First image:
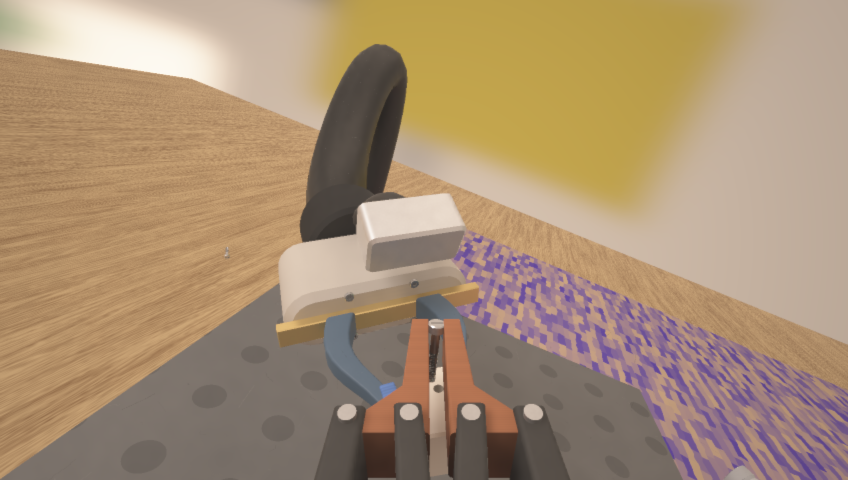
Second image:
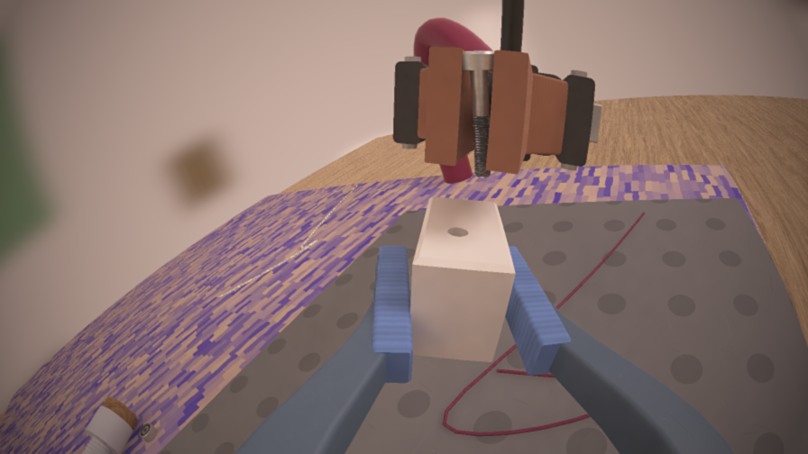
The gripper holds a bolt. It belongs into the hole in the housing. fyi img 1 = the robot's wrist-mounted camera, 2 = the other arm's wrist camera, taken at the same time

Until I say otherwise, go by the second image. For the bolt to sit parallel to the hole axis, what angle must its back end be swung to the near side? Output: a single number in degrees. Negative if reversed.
-9

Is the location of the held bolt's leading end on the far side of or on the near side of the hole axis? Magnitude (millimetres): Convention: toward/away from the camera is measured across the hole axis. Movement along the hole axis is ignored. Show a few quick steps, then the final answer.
The second image: leading end at [482, 175], hole at [457, 232]
The first image: leading end at [430, 380], hole at [438, 388]
Let g be the gap along the axis, d the offset away from the second image's camera, and s the offset to the right in the second image
s ≈ 3.4 mm
In the second image it looks 10.6 mm out along the axis: 0.9 g + 0.43 d - 0.01 s = 10.6
In the first image it looks 2.7 mm out along the axis: 0.67 g - 0.73 d - 0.12 s = 2.7
Solving: g = 9.6 mm, d = 4.6 mm
Final answer: far side, 4.6 mm

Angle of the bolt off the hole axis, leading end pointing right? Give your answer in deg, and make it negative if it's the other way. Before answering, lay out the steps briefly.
Leading end at [482, 175]
20 mm back along its center line: [478, 62]
If it were straight, that would be at [490, 62]
The difference has a component of 13.0 px left
At about 6.11 px/mm, that's 13.0 / 6.11 = 2.1 mm
Its back end leans asin(2.1 / 20) = 6° that way, so its leading end points right
Final answer: 6
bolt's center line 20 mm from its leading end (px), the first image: [436, 327]
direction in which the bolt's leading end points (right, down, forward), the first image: [-0.09, 0.95, 0.31]
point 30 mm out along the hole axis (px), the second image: [470, 56]
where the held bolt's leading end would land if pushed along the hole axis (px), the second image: [477, 223]
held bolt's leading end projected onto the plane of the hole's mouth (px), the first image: [430, 400]

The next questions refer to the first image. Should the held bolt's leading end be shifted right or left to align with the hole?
right

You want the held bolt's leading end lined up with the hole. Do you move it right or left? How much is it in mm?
right, 2.7 mm
